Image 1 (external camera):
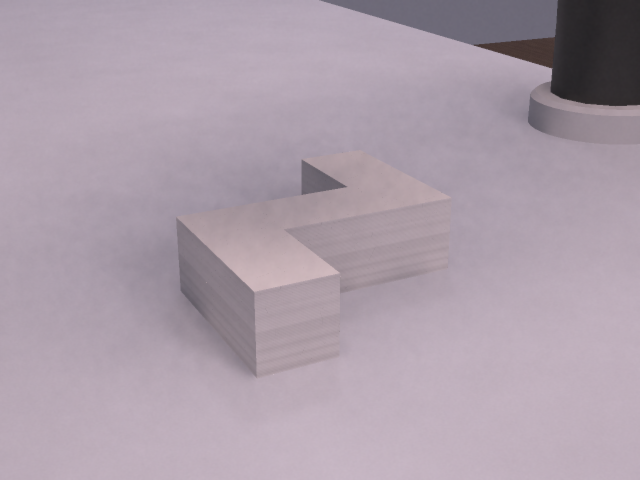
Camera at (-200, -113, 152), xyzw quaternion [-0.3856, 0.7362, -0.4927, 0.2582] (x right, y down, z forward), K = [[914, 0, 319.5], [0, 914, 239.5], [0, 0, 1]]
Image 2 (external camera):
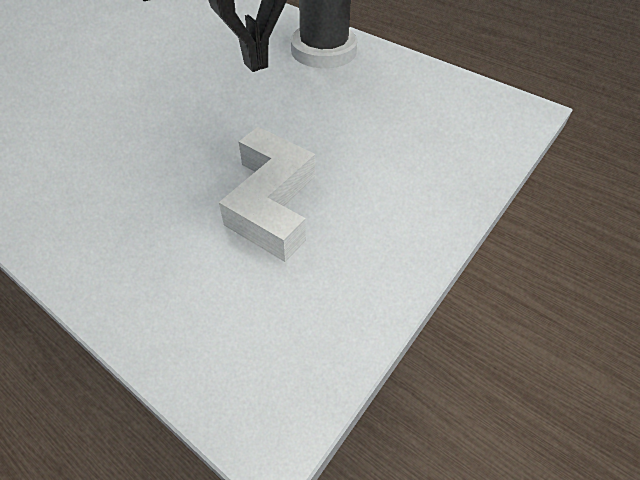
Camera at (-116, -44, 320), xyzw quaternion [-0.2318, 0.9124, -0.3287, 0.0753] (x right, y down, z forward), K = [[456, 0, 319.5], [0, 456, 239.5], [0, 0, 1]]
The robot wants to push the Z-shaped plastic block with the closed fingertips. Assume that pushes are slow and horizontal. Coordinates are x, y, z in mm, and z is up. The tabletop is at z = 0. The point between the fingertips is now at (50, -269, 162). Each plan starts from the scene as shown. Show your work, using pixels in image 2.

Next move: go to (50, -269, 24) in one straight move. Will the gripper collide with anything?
Path of the gripper's tip: (256, 65) to (270, 210)
Height above the table: 162 mm to 24 mm
After 132 mm, a finger hits the Z-shaped plastic block at (274, 209).
Answer: Yes

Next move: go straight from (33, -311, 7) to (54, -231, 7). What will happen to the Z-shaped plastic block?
Center of mass: (270, 188)
Path: (310, 200) to (244, 249)
Looking along the push, its line passes 32 mm left of the center of mass.
Pushing on the left turns it clockwise.
Answer: It slides, and turns clockwise by about 30° (seen from above).

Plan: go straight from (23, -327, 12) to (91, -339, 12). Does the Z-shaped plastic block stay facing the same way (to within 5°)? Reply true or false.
Center of mass: (270, 188)
Path: (327, 190) to (273, 159)
Looking along the push, its line passes 36 mm right of the center of mass.
Pushing on the right turns it counterclockwise.
Answer: false

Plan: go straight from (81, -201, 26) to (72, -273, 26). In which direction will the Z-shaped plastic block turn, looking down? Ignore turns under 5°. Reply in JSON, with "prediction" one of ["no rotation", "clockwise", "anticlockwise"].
Center of mass: (270, 188)
Path: (193, 247) to (252, 196)
Looking along the push, its line passes 1 mm right of the center of mass.
That leaves almost no lever to turn it.
Answer: {"prediction": "no rotation"}

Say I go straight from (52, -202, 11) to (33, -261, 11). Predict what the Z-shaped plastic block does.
Center of mass: (270, 188)
Path: (226, 272) to (283, 232)
Looking along the push, its line passes 46 mm right of the center of mass.
Pushing on the right turns it counterclockwise.
Answer: It slides, and turns counterclockwise by about 15° (seen from above).
